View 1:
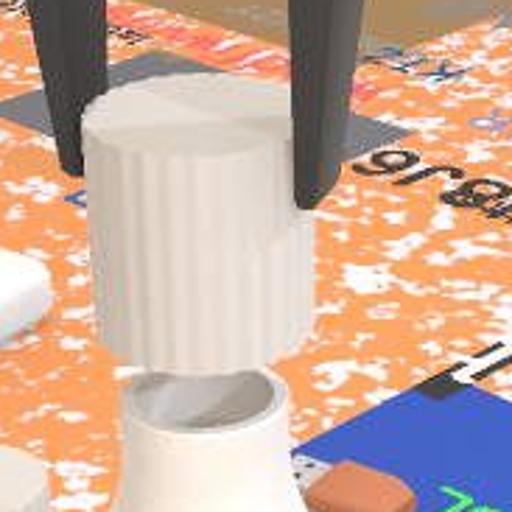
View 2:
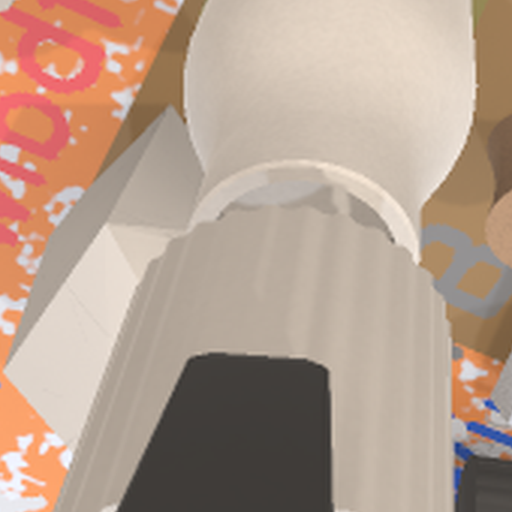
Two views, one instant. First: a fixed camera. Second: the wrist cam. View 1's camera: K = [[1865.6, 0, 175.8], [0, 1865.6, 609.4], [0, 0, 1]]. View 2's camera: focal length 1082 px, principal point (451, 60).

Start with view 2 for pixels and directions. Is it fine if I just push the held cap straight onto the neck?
Yes. It's lined up and straight, so slide it straight on.
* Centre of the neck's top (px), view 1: (204, 393)
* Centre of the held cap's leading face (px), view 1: (204, 324)
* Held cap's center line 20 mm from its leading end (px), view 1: (200, 195)
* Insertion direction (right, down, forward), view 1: [0.04, 0.82, 0.57]
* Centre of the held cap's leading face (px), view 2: (291, 334)
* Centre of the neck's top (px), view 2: (302, 260)
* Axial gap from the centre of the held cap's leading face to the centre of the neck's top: 11 mm
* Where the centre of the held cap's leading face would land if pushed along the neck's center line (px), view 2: (303, 262)
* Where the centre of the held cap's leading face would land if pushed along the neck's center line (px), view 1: (206, 393)
